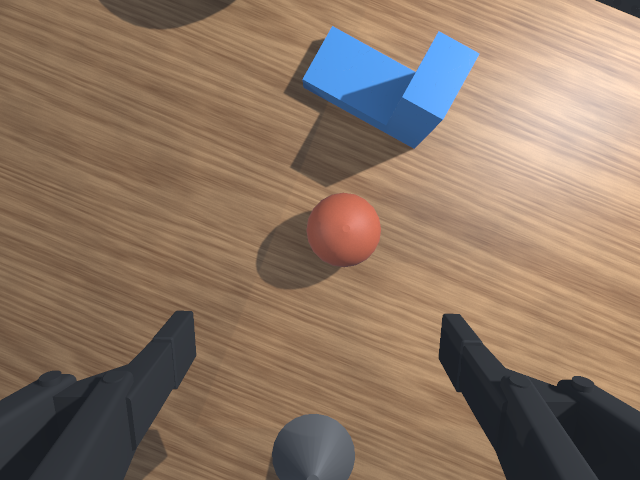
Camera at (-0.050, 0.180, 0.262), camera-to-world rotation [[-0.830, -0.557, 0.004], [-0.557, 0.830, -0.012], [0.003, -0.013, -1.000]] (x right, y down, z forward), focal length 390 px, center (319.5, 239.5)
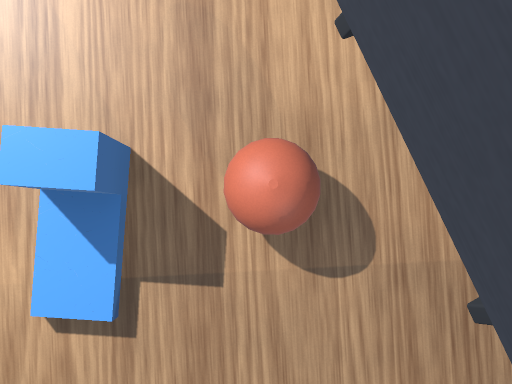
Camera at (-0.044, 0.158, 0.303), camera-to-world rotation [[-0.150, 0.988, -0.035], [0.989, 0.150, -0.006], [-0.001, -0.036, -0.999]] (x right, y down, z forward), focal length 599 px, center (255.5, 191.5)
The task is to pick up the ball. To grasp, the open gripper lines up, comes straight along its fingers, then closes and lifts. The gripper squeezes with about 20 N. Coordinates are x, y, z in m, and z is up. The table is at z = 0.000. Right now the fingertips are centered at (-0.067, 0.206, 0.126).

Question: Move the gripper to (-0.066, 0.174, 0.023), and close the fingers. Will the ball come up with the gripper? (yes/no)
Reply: yes

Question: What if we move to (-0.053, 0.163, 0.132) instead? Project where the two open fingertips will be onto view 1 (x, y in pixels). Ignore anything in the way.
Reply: (225, 208) and (480, 211)
